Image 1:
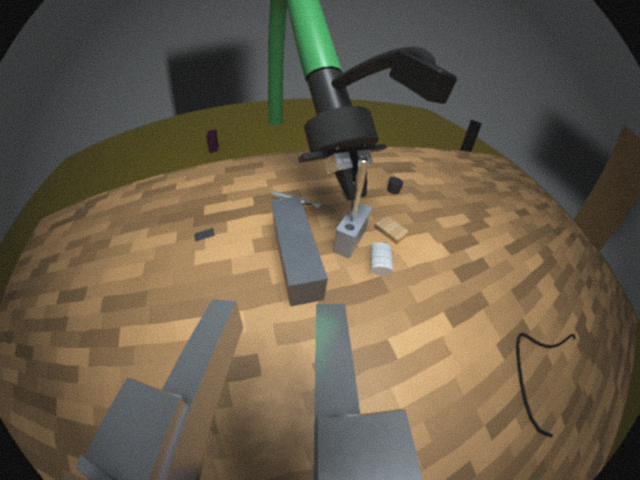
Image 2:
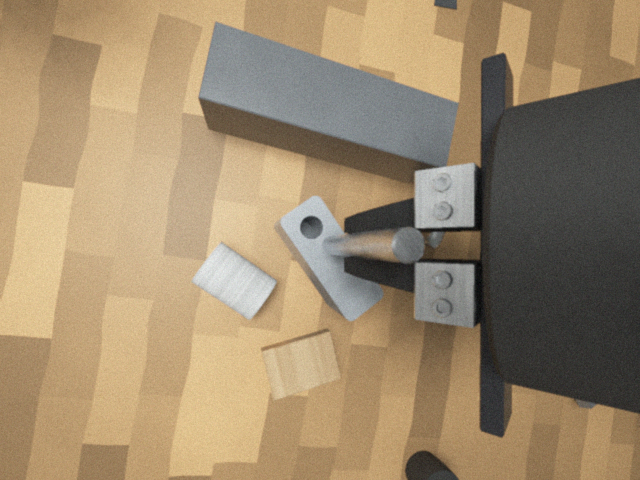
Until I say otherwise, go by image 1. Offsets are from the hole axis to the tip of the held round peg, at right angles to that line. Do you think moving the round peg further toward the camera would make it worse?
No
